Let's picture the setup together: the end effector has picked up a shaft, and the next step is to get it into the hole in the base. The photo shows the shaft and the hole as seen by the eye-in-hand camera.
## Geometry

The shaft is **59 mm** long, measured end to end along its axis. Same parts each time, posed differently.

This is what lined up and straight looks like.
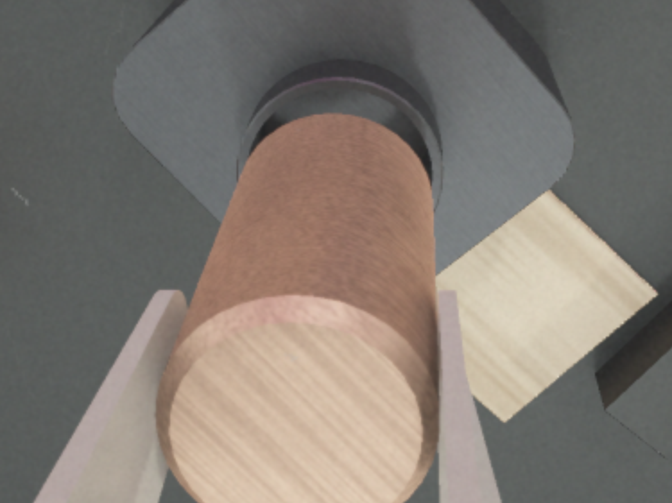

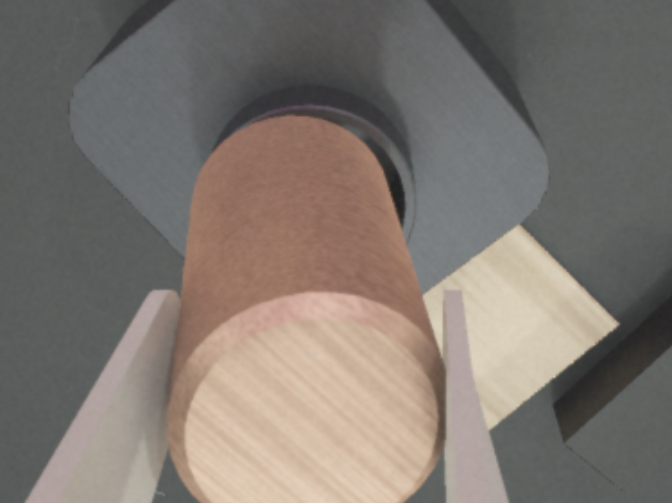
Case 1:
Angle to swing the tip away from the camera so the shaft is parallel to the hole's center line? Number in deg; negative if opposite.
-1
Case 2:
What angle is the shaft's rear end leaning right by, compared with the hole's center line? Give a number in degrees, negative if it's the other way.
+5
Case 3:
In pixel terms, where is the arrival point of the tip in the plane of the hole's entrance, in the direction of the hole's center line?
(291, 199)

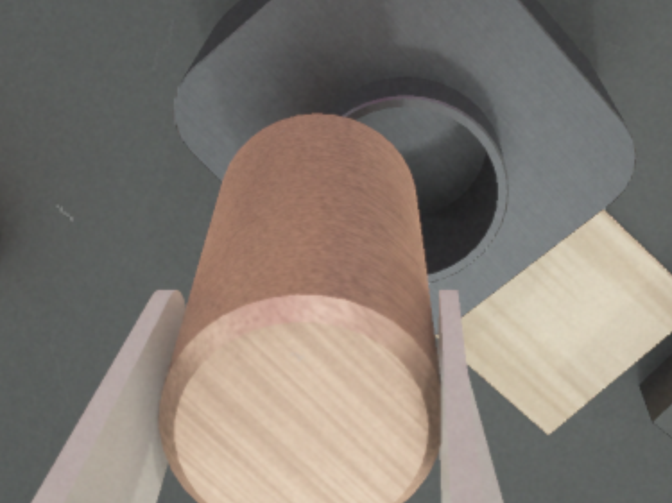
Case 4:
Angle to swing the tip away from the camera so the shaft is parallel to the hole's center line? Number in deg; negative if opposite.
0
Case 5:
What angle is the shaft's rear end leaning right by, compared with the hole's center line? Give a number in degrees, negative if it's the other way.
+2
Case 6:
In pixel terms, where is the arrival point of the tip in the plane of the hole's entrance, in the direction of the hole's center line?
(322, 179)

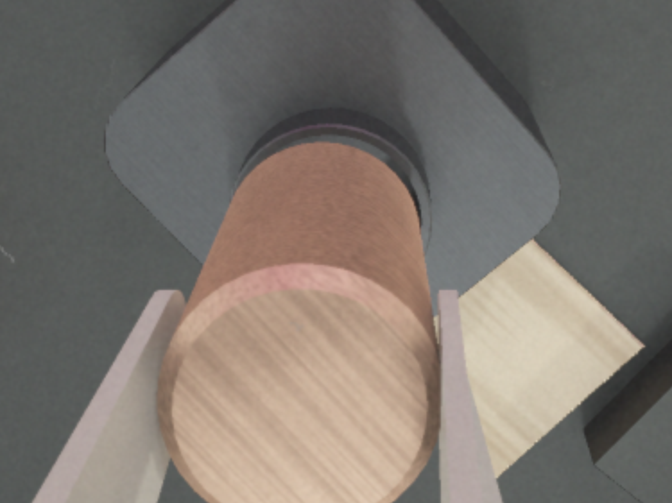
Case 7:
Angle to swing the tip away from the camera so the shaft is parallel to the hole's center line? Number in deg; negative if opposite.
-4
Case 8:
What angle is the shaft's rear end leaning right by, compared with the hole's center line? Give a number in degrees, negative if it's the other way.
+1
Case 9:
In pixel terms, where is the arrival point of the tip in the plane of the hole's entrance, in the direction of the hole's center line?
(326, 210)

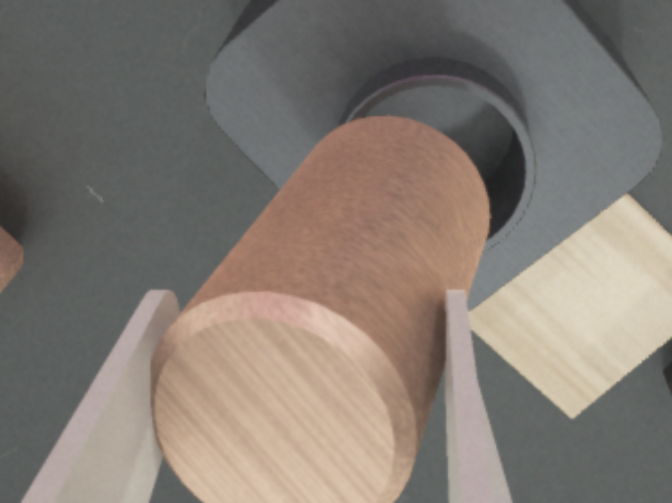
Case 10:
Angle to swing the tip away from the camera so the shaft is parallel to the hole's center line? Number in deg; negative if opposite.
0
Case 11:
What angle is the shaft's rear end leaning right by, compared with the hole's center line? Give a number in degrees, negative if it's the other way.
-12
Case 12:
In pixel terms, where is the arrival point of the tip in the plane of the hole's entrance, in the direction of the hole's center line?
(396, 173)

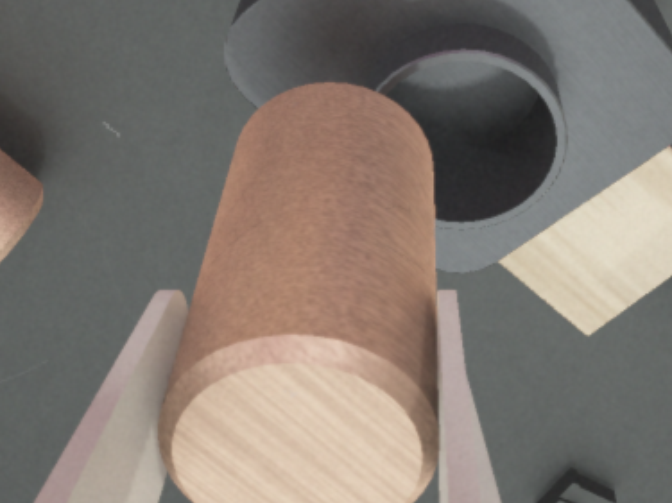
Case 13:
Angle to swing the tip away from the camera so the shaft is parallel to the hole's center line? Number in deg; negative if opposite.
0
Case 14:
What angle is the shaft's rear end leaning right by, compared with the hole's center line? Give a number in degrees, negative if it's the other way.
0
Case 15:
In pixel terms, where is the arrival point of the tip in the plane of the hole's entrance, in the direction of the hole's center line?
(337, 135)

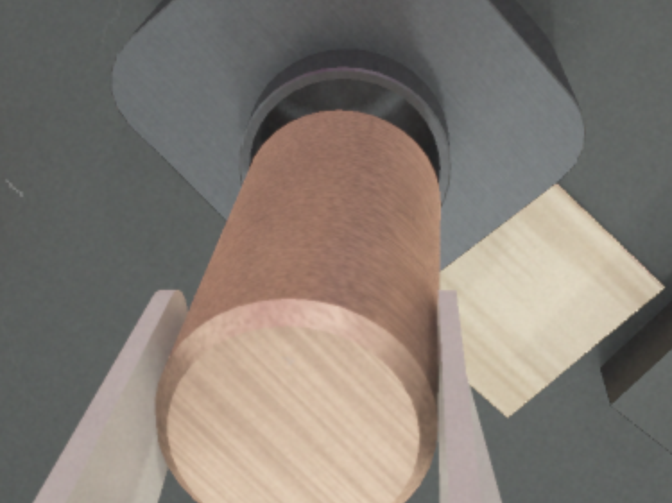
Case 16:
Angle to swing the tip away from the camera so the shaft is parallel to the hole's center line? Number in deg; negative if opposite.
+1
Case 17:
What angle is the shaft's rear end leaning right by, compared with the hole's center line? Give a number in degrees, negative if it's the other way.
-2
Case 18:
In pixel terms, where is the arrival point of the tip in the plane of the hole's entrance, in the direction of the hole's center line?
(345, 181)

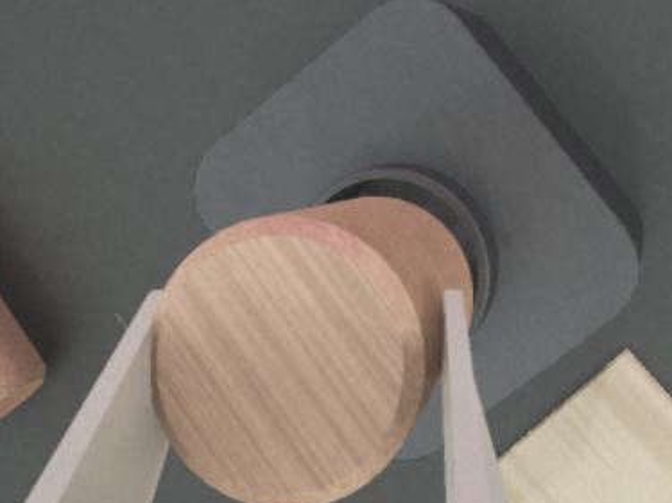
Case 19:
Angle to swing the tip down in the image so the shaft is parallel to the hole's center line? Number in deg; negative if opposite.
-4
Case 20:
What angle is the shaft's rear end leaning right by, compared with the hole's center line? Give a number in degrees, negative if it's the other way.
+5
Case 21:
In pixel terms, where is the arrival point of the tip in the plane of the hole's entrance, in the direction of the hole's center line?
(389, 285)
